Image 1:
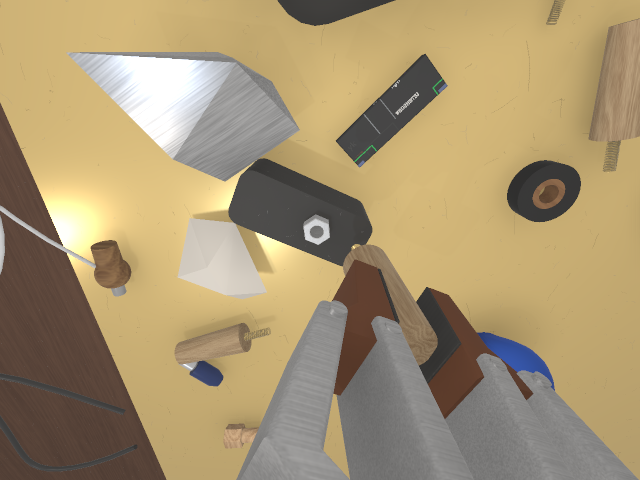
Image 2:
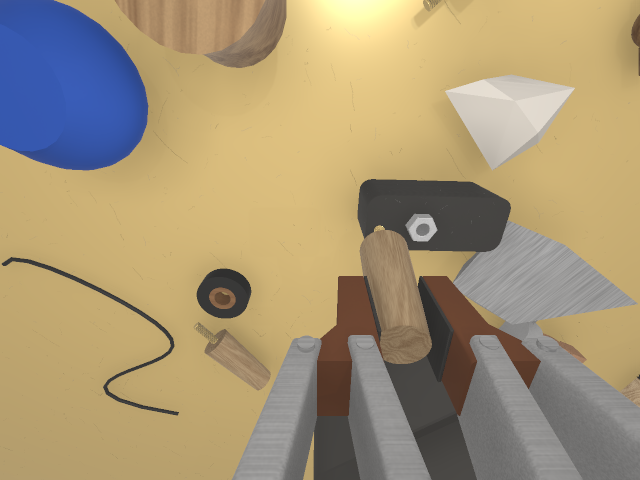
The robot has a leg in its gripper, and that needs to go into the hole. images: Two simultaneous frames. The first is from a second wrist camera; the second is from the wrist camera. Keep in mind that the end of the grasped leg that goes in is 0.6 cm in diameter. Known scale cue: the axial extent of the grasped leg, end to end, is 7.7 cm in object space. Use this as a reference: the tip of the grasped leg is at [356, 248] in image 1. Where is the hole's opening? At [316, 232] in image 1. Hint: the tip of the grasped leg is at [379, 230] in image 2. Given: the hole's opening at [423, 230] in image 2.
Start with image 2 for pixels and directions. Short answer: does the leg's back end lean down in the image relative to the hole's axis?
Yes

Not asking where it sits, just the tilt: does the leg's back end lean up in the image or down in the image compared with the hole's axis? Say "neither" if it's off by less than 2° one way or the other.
Down

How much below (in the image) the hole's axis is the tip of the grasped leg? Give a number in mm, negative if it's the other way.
-0.3

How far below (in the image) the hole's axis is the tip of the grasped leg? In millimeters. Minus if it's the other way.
-0.3

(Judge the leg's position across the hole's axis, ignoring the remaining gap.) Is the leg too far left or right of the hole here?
left

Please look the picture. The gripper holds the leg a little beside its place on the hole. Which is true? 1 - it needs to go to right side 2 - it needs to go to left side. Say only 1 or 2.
1

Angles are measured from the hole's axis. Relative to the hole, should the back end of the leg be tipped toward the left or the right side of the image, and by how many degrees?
Toward the right side, 5 degrees

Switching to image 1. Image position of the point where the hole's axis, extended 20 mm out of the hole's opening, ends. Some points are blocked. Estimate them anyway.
[316, 248]

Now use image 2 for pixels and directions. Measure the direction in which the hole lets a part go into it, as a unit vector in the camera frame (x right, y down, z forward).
[0.00, -0.43, 0.90]

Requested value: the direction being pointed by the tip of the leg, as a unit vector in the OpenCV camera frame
[0.08, -0.50, 0.86]

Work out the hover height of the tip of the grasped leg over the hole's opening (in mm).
0.7 mm

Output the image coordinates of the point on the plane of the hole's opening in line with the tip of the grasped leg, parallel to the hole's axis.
[379, 229]

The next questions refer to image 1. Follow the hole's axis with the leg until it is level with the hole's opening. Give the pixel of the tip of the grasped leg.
[356, 248]
